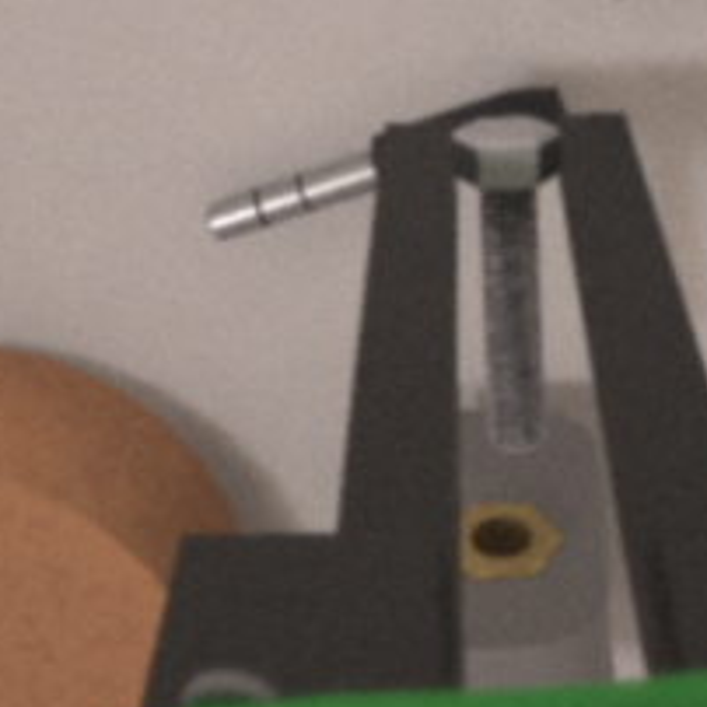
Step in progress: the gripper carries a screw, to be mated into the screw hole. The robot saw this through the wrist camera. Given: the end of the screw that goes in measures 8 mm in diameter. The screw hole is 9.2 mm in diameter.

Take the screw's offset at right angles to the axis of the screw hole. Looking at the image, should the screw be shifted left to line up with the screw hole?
Yes

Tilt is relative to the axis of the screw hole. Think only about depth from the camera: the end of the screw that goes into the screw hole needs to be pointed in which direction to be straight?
Away from the camera

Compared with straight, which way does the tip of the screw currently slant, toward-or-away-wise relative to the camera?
Toward the camera

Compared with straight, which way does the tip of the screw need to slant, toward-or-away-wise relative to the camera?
Away from the camera

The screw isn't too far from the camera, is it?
Yes, it is.

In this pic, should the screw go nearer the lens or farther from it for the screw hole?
Nearer

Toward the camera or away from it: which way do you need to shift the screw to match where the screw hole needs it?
Toward
